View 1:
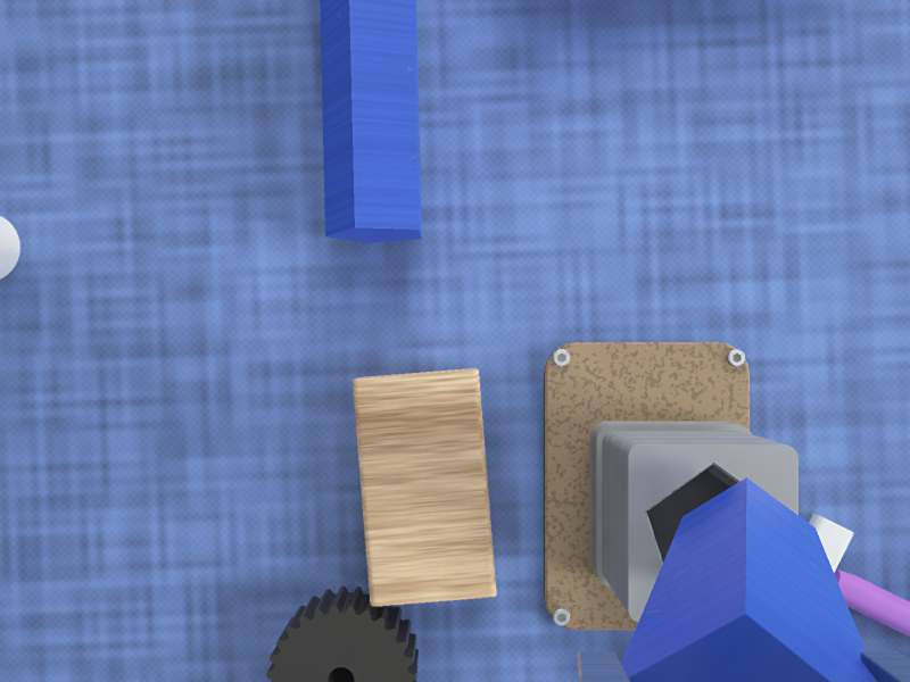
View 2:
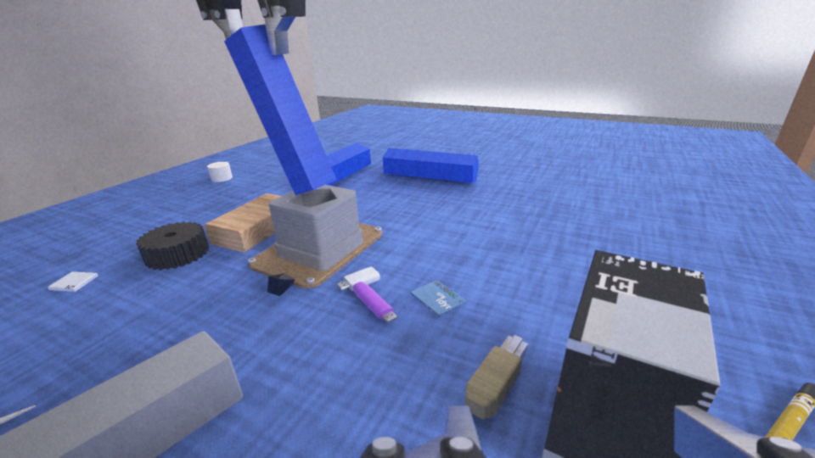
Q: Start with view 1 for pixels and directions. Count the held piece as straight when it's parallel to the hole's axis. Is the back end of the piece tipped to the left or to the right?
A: left
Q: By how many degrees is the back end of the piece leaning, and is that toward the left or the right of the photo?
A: 22.5°, toward the left.
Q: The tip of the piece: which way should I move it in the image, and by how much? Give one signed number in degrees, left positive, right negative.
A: 22.5°
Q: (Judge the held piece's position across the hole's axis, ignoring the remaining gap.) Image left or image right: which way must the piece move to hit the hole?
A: Image left
